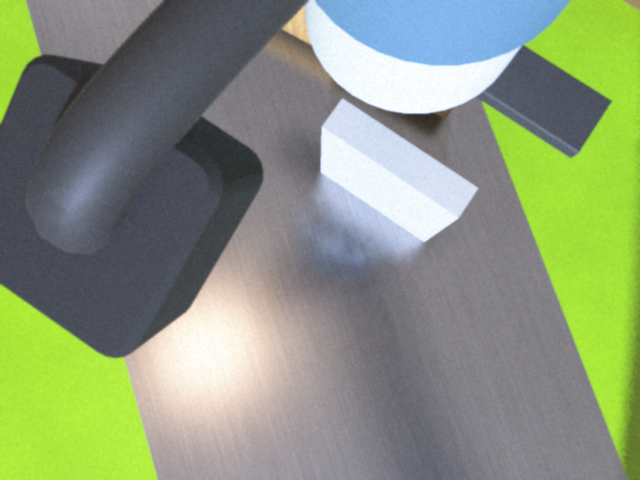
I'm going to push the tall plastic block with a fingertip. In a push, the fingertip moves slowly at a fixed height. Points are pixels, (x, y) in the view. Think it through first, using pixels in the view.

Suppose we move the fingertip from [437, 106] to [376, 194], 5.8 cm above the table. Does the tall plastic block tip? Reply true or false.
Center of mass: [388, 179]
The push is 5.8 cm up, and the edge of the base is 0.7 cm past the center of mass.
Tipping takes table friction over about 0.1, and most tables have more.
Answer: true
